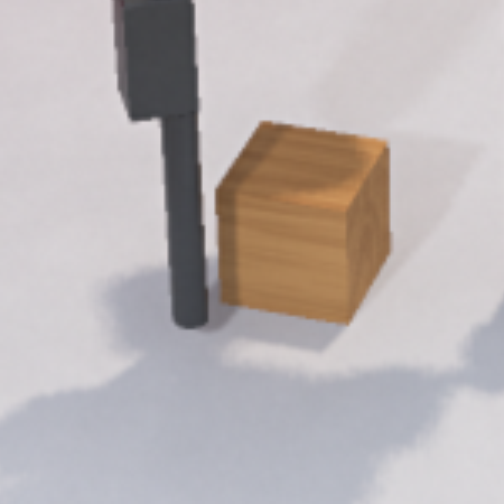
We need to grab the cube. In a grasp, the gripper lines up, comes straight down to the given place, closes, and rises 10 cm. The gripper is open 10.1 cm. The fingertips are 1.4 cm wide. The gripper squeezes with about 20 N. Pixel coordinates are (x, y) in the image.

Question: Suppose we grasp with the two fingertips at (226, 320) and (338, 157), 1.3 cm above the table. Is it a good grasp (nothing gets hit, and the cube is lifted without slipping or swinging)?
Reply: Yes
